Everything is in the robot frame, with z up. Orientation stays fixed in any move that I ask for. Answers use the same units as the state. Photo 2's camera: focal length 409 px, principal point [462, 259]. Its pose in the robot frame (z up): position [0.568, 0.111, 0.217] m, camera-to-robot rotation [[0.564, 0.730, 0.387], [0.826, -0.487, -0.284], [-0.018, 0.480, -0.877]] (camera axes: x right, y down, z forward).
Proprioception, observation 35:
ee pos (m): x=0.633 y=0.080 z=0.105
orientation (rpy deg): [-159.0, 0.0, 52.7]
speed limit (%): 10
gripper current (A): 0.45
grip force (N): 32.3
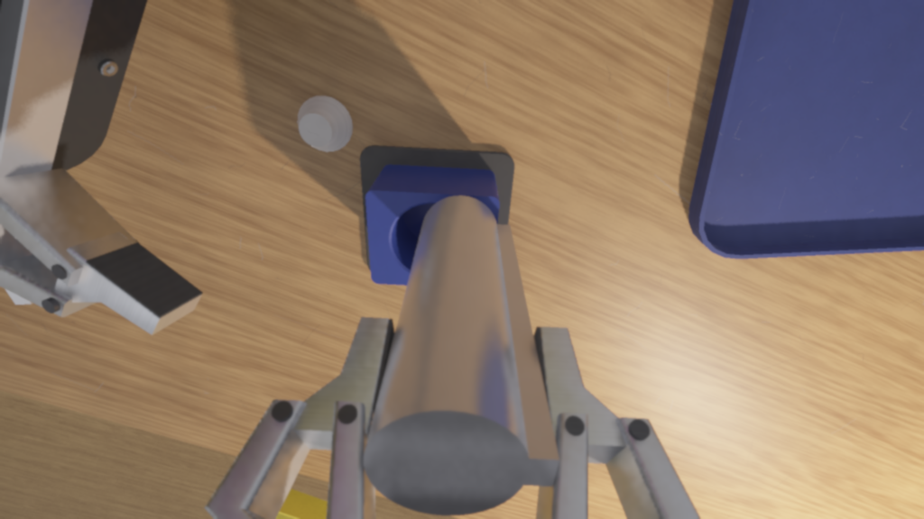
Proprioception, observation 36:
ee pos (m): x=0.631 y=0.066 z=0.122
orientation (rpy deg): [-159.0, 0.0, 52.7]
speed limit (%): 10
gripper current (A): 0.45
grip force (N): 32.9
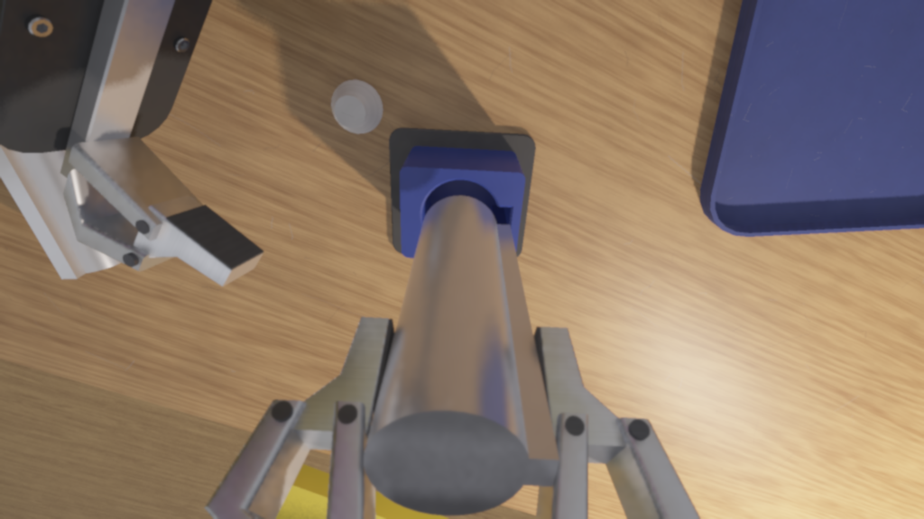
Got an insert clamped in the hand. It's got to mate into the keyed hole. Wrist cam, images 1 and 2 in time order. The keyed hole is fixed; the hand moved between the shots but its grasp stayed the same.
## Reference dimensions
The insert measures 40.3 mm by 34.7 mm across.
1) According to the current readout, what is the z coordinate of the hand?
0.122
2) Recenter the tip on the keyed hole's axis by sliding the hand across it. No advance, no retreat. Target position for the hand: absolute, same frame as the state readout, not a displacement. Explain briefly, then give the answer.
Now at x=0.631 y=0.066 z=0.122
Move by x=0.001 y=-0.001 z=0.000
x: 0.631 + 0.001 = 0.632
y: 0.066 - 0.001 = 0.065
z: 0.122 + 0.000 = 0.122
So: x=0.632 y=0.065 z=0.122
